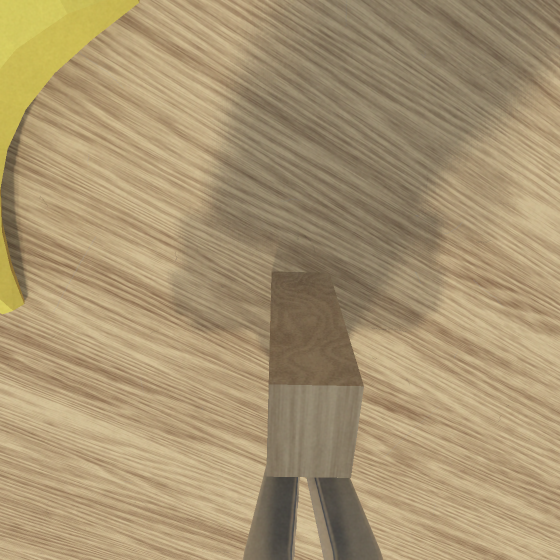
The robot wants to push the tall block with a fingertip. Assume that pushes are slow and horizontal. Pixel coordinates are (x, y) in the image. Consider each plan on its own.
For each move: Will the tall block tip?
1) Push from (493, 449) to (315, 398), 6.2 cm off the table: Yes
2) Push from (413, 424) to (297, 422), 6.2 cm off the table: Yes
